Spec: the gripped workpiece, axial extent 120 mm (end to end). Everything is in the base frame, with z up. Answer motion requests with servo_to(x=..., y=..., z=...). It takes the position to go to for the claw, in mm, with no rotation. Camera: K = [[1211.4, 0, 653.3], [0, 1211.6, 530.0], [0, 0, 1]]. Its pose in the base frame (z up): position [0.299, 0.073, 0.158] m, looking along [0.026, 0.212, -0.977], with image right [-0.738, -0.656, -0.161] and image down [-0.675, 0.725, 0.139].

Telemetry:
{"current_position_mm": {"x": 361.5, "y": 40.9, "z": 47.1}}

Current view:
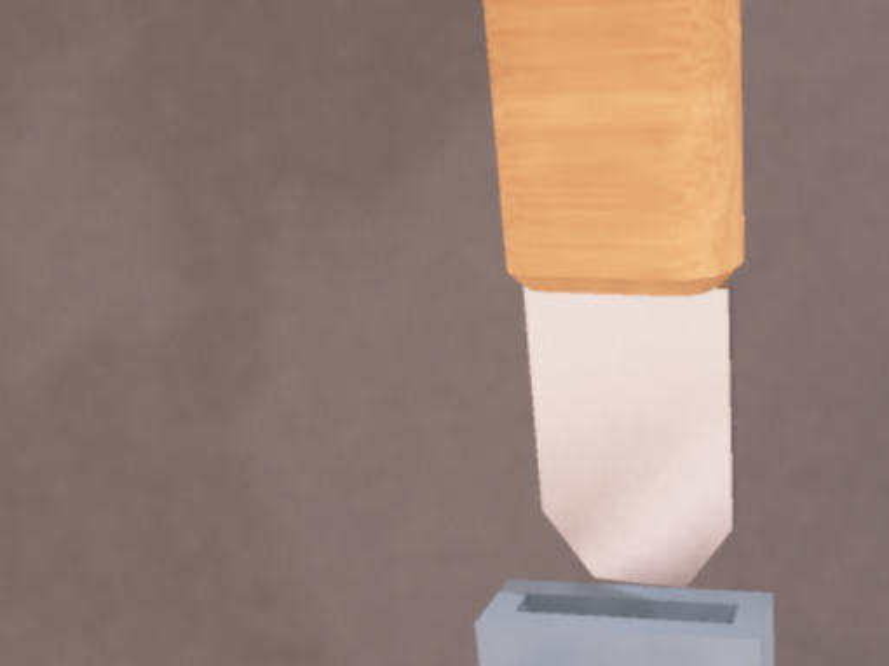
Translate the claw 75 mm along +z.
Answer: servo_to(x=361.5, y=40.9, z=122.1)

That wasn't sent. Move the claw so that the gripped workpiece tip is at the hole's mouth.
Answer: servo_to(x=360.6, y=45.3, z=44.0)
